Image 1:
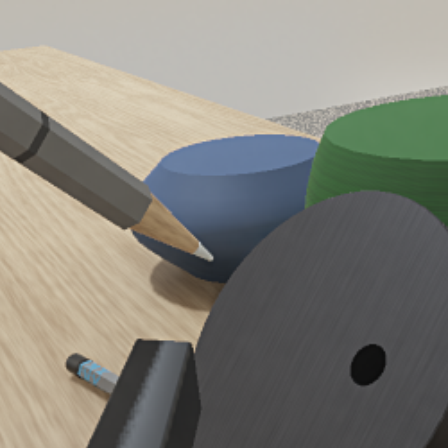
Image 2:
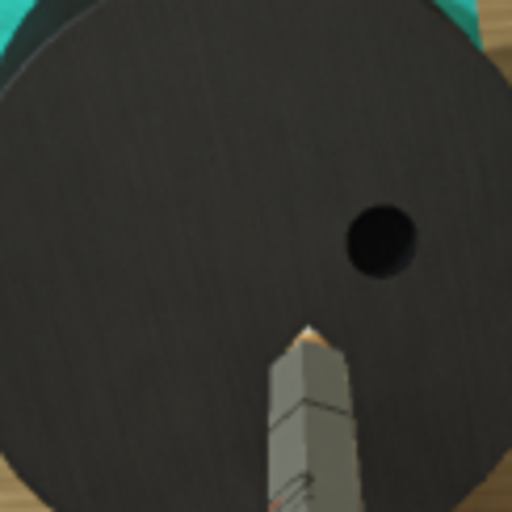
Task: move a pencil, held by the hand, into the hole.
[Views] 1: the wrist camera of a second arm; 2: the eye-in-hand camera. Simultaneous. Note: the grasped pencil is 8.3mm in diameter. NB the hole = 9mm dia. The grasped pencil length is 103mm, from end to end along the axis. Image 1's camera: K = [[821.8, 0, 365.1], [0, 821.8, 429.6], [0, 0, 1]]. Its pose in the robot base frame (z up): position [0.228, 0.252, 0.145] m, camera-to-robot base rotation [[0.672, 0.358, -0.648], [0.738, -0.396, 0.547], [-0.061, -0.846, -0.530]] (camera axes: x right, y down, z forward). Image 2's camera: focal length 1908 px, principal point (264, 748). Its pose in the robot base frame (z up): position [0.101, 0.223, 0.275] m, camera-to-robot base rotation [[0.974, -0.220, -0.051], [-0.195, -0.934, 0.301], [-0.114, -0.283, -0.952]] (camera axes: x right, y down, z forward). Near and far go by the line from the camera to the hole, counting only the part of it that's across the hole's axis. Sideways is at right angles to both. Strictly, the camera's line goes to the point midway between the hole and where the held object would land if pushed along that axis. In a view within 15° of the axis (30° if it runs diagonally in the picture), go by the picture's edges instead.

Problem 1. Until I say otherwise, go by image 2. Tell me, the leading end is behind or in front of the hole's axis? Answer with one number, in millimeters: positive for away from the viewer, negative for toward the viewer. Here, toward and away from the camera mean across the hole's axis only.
-4
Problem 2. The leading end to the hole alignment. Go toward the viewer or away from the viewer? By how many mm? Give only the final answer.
4 mm away
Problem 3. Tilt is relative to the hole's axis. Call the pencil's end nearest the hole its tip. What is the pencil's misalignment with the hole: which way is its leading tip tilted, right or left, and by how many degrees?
Right, 3 degrees
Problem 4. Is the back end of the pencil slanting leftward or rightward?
It slants leftward.
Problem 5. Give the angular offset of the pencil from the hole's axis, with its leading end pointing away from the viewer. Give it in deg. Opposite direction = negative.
3
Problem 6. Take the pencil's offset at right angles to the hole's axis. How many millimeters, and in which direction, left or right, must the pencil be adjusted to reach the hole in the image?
11 mm, right
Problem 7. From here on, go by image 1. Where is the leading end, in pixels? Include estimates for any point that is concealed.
(212, 259)
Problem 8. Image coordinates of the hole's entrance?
(367, 364)
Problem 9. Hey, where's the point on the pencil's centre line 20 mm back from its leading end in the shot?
(119, 196)
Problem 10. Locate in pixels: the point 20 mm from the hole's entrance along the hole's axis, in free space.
(304, 326)
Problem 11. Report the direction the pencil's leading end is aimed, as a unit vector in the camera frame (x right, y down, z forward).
[0.61, 0.35, 0.72]
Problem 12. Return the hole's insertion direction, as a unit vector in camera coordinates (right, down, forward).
[0.58, 0.29, 0.76]
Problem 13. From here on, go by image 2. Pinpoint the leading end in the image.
(308, 331)
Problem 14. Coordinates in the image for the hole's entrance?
(382, 242)
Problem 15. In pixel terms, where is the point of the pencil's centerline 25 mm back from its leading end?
(311, 406)
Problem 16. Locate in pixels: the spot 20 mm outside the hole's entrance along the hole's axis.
(402, 287)
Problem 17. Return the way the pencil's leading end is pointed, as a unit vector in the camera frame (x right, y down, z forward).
[0.01, -0.47, 0.88]
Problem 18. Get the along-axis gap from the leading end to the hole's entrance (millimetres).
36
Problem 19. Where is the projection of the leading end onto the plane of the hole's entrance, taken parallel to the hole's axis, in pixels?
(283, 242)
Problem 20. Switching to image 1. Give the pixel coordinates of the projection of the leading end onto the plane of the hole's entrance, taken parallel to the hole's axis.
(336, 336)
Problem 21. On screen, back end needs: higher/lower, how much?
Lower, 2°
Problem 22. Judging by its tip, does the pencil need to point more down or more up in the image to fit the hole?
up
